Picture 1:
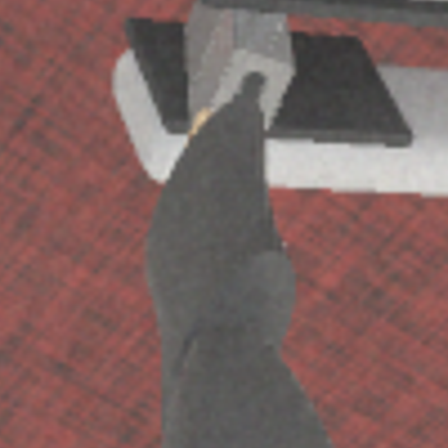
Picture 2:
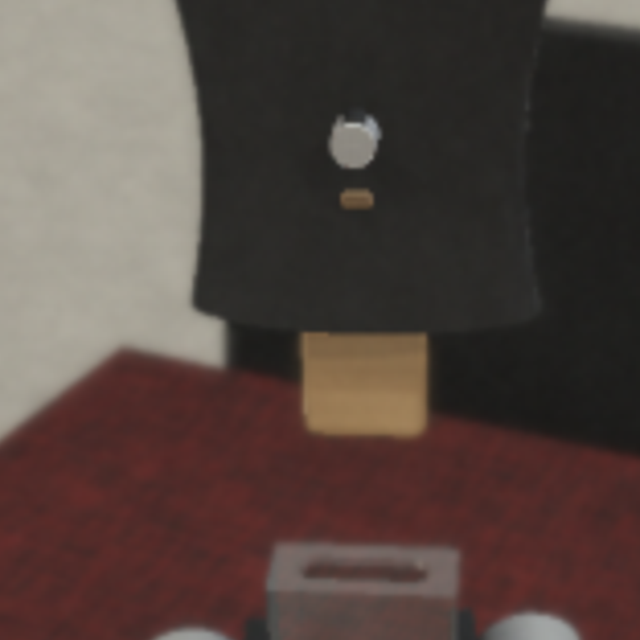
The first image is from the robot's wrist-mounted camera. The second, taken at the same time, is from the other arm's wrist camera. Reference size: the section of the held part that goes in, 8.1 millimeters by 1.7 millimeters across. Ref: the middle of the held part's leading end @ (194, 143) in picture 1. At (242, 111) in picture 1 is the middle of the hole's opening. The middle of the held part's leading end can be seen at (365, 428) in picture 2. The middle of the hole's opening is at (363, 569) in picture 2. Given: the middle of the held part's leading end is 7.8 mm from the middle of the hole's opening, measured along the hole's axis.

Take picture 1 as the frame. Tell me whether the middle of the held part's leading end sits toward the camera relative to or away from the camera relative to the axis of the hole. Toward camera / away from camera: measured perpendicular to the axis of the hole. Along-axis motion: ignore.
toward

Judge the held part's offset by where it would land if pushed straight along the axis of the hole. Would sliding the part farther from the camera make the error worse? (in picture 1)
No

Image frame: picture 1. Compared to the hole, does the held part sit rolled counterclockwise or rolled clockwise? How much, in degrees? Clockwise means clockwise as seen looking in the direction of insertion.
0 deg

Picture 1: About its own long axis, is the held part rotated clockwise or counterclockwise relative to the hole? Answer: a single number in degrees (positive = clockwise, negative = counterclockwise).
0

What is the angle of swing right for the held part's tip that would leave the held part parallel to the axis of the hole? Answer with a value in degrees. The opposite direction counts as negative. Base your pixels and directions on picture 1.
+3

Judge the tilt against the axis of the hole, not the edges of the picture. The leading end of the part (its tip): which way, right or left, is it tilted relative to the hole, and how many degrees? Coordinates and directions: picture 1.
Left, 3°

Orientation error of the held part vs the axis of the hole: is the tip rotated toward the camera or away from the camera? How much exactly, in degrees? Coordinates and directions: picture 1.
toward, 1 deg

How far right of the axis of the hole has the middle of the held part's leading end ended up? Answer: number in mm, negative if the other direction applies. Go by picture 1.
-4.7

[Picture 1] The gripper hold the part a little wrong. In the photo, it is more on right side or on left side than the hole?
Left side
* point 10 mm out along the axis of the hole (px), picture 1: (248, 170)
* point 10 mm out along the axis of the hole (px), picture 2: (362, 434)
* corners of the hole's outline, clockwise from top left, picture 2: (303, 558), (427, 563), (425, 579), (299, 575)
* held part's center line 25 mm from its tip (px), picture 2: (360, 56)
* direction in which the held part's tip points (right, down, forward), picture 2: [0.02, 0.84, 0.54]
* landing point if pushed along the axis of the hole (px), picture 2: (366, 530)
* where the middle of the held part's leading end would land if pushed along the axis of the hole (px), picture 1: (191, 97)

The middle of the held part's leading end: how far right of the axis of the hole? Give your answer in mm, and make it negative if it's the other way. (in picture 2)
+0.2

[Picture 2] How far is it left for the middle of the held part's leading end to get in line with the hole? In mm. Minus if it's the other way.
+0.2
